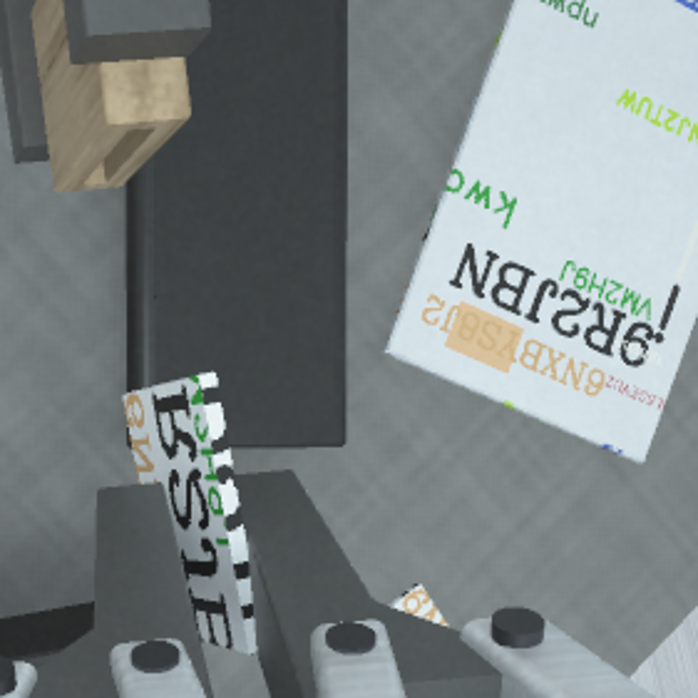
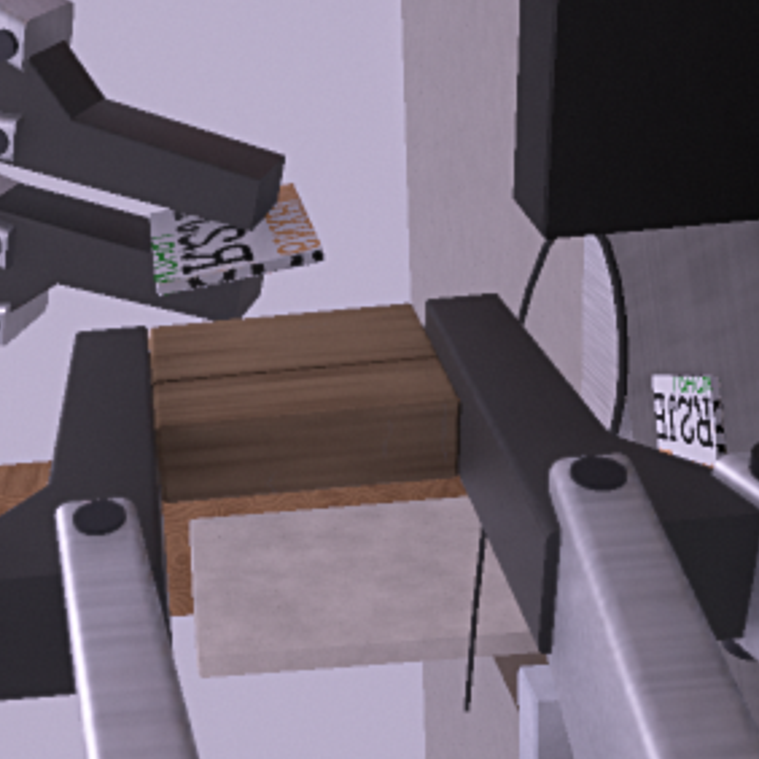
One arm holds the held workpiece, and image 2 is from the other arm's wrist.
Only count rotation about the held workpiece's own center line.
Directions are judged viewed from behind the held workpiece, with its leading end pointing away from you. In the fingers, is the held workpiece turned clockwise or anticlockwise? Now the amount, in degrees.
clockwise, 19°
